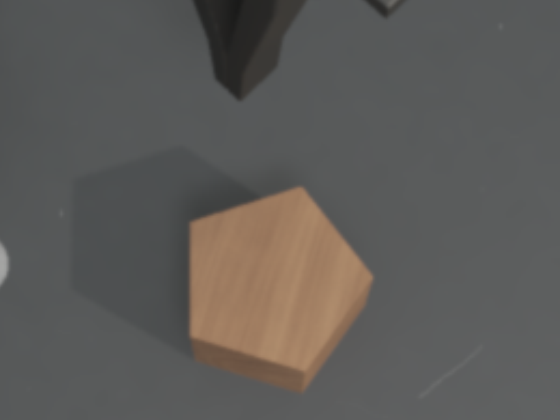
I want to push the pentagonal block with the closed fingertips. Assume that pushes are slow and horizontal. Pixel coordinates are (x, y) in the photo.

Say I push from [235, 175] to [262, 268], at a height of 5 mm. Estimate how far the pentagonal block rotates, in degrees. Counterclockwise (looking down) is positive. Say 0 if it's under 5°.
0
